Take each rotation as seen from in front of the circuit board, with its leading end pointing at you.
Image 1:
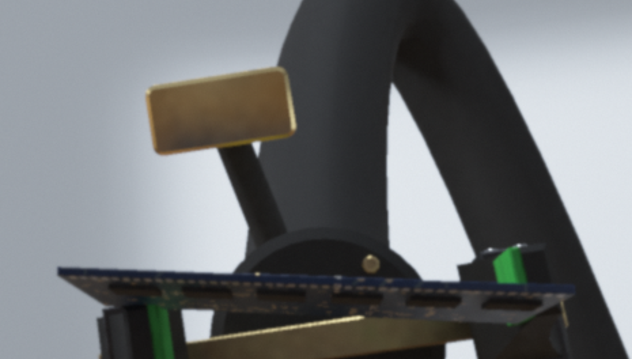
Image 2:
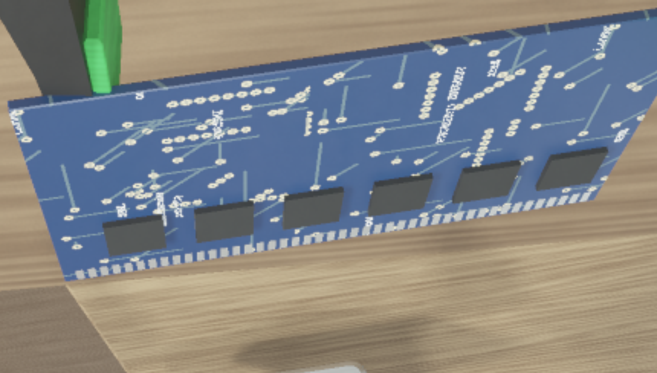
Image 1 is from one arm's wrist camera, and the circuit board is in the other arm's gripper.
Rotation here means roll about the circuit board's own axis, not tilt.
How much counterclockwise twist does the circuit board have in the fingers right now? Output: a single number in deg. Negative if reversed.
-10.6
